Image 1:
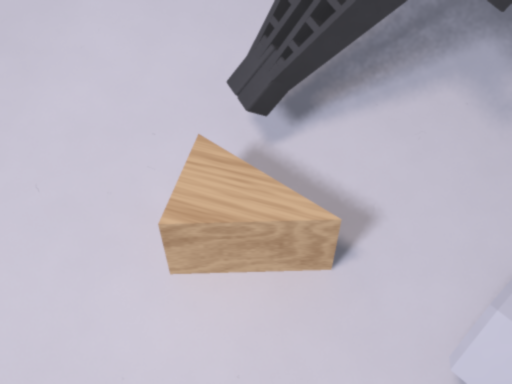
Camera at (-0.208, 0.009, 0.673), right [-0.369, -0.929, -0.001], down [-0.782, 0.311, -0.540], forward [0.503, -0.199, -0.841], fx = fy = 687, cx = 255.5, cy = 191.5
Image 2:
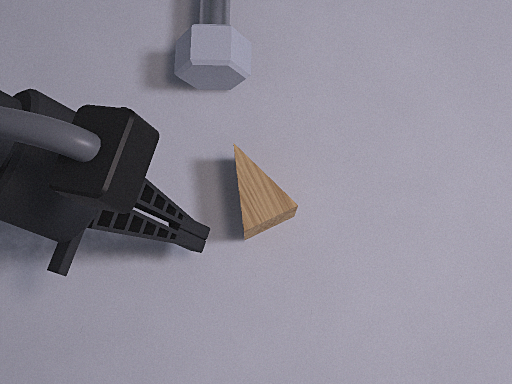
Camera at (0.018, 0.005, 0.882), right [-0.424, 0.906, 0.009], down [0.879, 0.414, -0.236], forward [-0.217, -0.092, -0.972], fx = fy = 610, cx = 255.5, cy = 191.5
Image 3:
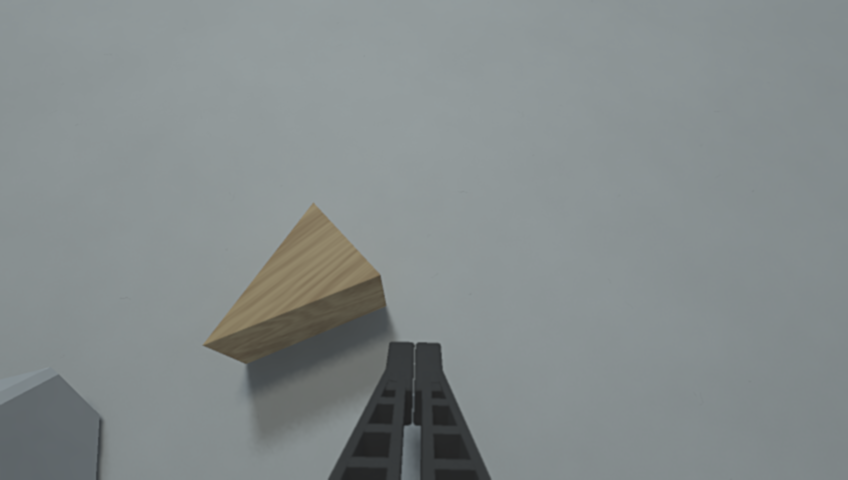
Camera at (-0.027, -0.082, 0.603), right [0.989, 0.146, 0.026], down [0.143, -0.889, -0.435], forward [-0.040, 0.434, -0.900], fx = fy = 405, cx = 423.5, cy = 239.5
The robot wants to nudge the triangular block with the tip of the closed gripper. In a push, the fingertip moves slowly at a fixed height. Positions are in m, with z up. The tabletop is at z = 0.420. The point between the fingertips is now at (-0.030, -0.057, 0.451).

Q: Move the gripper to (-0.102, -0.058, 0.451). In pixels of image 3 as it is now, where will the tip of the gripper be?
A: (223, 332)

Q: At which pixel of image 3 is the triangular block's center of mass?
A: (313, 287)

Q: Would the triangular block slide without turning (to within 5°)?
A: No.

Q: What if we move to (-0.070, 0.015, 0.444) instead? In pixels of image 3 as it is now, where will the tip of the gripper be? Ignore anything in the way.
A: (354, 190)

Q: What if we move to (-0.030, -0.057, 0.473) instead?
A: (415, 346)
